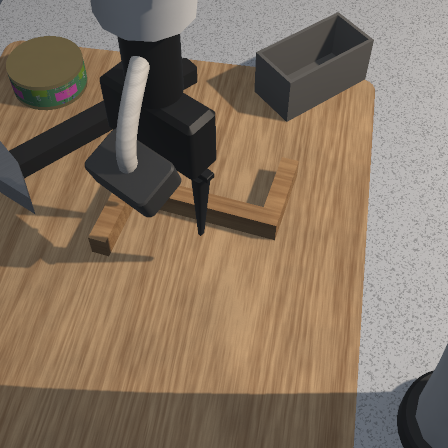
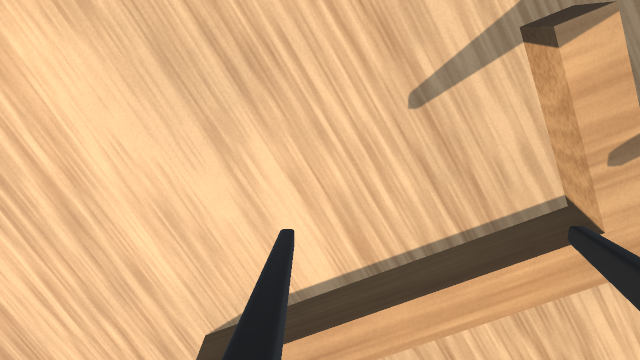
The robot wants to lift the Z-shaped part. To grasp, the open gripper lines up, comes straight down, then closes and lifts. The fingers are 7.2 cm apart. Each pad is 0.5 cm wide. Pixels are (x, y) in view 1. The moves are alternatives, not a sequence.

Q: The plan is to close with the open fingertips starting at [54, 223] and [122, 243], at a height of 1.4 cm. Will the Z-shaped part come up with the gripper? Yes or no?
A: Yes

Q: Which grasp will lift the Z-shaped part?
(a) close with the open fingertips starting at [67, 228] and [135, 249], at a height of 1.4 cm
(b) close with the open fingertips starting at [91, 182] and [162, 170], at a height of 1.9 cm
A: (a)

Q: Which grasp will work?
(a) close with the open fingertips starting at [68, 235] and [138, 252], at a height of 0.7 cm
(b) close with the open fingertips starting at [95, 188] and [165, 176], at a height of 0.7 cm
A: (a)
